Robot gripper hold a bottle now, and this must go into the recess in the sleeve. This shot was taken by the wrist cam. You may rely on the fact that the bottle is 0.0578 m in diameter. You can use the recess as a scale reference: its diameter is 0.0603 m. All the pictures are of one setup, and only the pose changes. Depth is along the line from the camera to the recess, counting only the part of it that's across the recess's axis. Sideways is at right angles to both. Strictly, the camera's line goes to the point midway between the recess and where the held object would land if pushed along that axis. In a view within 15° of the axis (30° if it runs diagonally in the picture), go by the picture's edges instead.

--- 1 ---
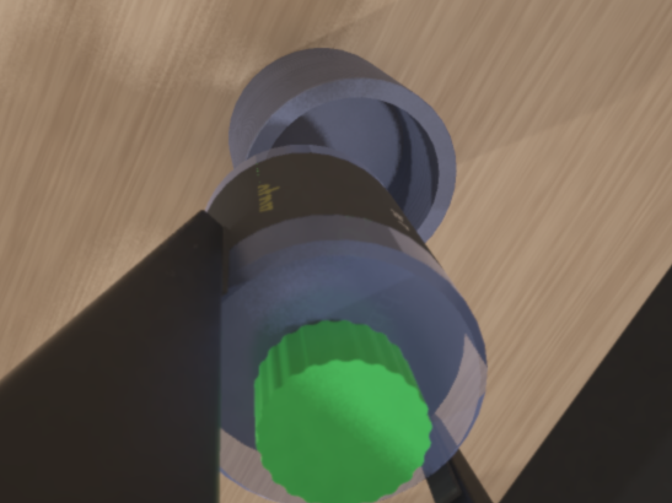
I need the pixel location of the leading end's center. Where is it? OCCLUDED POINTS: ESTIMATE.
[298, 237]

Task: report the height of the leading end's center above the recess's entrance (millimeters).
23.9 mm

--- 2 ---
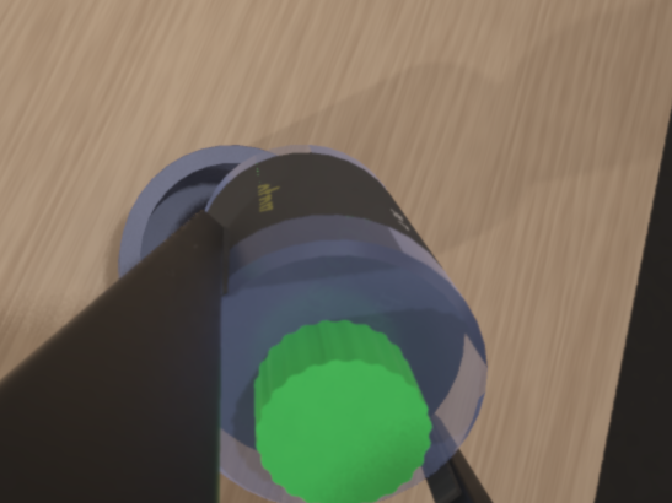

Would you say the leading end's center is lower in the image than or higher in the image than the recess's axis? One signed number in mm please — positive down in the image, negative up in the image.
-4.4

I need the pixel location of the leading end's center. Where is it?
[298, 237]

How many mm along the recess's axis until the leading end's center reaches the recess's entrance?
Can't tell exactly when looking along the axis: about 13 to 34 mm. A look from the side would settle it.

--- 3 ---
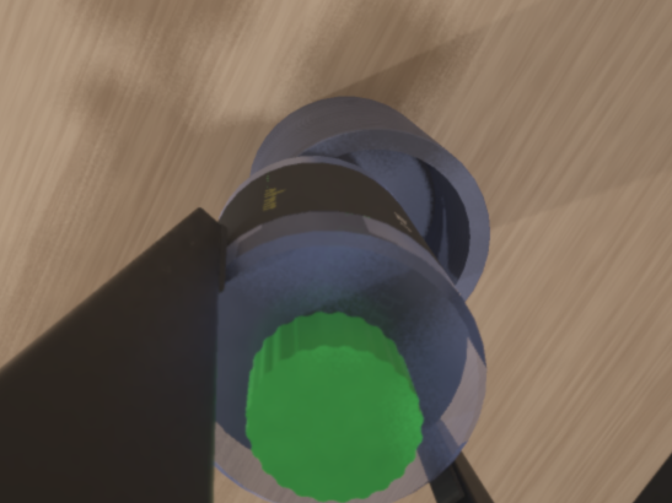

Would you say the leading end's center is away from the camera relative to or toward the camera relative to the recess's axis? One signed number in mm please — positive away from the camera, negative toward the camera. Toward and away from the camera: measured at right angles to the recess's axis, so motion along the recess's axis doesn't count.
-7.2

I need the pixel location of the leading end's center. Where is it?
[311, 250]

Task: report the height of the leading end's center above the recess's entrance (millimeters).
4.8 mm

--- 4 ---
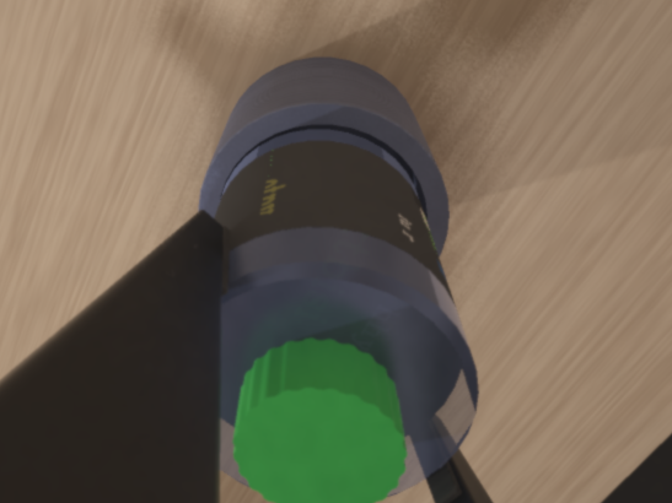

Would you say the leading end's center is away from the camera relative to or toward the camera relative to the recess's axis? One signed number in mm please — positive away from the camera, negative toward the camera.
-0.8

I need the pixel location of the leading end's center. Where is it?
[318, 220]

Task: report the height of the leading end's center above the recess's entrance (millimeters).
0.7 mm

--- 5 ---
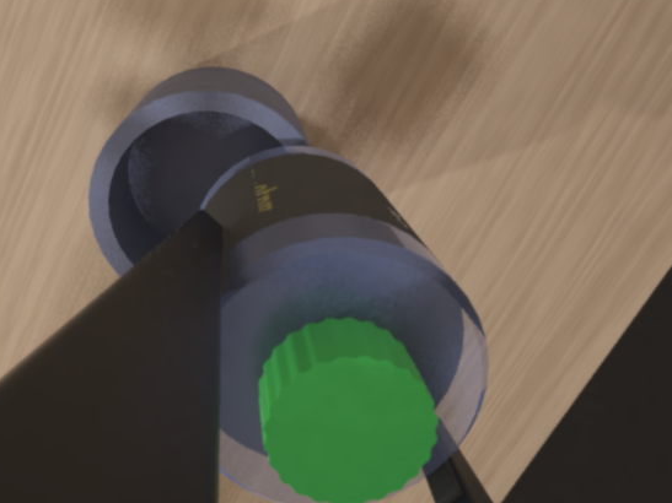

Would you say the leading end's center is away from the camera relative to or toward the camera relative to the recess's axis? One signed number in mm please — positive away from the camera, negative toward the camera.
7.2

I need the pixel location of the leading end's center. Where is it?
[292, 239]

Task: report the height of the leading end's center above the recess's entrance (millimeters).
9.2 mm

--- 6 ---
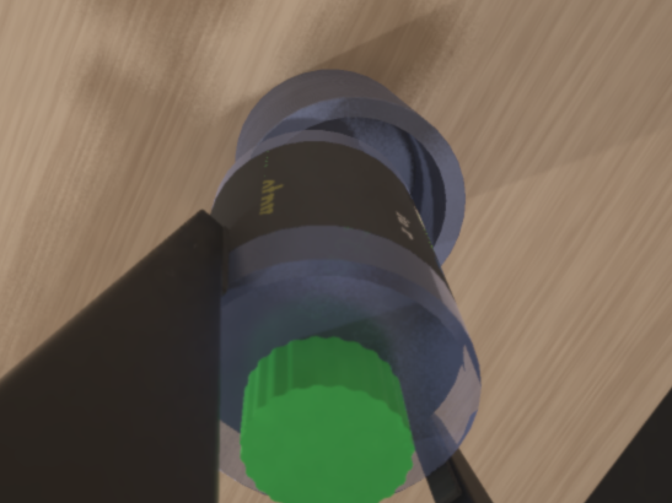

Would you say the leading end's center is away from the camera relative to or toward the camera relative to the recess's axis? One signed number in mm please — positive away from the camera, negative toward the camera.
-6.8

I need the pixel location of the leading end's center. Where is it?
[311, 221]

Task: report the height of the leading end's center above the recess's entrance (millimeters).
13.8 mm

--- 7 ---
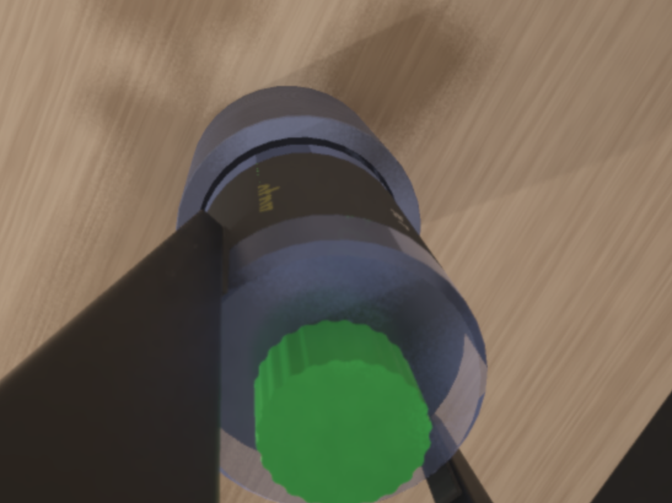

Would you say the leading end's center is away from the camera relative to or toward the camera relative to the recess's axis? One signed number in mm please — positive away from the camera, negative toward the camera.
0.0

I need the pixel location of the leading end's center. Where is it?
[298, 237]

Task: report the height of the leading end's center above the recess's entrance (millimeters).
1.6 mm
